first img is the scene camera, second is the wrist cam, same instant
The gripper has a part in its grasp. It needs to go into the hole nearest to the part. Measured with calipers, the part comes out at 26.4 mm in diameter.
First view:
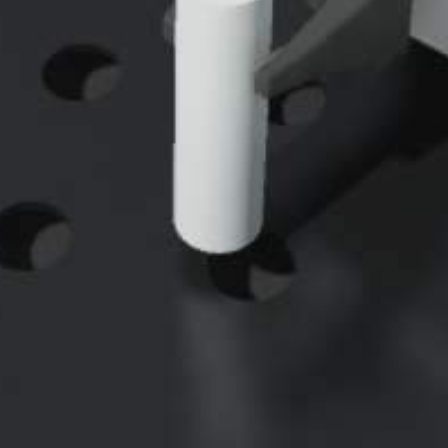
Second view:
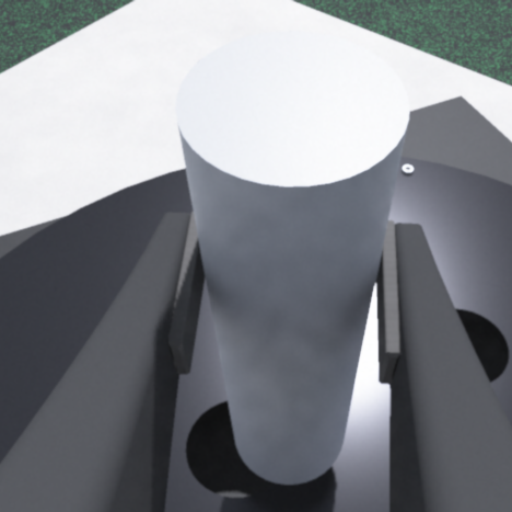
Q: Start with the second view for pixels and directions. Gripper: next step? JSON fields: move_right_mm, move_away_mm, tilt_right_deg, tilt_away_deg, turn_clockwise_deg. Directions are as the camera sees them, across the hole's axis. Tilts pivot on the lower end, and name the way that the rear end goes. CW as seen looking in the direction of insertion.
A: {"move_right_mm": -12.7, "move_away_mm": 1.8, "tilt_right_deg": 1, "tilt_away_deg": 4, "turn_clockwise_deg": 0}
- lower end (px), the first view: [218, 218]
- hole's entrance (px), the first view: [251, 264]
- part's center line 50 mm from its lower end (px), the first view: [221, 98]
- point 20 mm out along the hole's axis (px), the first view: [249, 221]
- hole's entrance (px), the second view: [238, 445]
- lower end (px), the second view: [289, 429]
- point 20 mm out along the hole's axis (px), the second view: [234, 407]
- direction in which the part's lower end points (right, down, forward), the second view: [-0.01, 0.56, 0.83]
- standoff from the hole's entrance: 11.3 mm
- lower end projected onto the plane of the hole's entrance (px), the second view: [288, 449]
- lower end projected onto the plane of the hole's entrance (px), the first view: [219, 242]
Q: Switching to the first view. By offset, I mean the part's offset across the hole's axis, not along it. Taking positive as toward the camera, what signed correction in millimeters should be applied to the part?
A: +8.8 mm
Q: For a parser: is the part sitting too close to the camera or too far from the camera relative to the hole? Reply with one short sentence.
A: It is too far from the camera.
